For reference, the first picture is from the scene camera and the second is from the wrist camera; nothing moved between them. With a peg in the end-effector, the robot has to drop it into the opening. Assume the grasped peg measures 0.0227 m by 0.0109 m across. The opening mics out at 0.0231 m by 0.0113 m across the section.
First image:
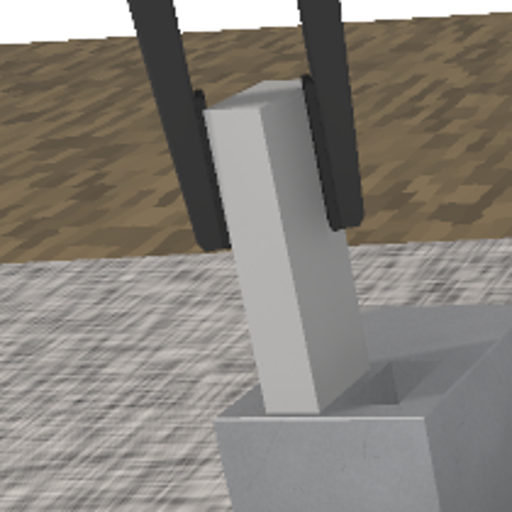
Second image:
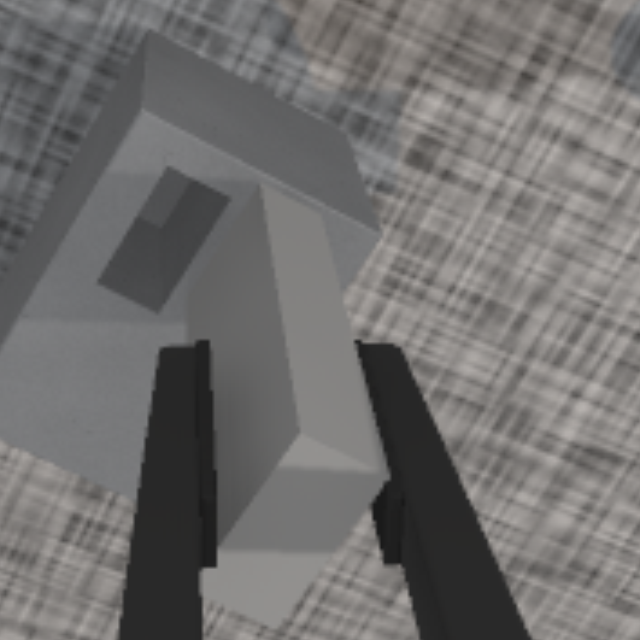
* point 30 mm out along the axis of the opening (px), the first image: [367, 236]
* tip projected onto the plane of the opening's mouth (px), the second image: [252, 255]
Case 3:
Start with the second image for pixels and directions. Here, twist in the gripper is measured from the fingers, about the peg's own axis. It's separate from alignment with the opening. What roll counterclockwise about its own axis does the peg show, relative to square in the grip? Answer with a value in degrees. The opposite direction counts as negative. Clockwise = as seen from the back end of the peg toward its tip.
-31
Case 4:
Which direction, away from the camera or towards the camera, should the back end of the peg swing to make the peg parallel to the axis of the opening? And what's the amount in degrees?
0 degrees
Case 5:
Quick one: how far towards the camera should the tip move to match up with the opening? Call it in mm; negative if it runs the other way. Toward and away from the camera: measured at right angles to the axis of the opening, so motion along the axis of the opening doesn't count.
3.1
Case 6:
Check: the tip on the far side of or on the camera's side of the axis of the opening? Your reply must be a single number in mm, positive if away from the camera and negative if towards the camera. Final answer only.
3.1
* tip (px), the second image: [252, 256]
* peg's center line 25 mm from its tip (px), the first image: [295, 268]
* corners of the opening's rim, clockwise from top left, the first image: [341, 405], [391, 361], [443, 360], [397, 405]
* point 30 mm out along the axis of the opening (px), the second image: [159, 353]
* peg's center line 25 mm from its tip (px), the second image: [264, 348]
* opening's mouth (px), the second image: [163, 241]
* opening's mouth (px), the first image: [394, 382]
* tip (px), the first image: [319, 390]
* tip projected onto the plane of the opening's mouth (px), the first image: [320, 392]
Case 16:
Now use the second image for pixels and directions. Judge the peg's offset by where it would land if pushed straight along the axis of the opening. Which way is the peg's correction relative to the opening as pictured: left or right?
Left
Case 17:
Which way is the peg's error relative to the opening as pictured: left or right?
Right
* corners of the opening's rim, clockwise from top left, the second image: [167, 165], [231, 198], [158, 314], [95, 283]
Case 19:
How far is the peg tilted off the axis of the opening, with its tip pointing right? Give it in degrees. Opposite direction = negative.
0
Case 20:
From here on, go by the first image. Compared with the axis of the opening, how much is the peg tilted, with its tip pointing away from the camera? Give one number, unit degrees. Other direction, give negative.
0
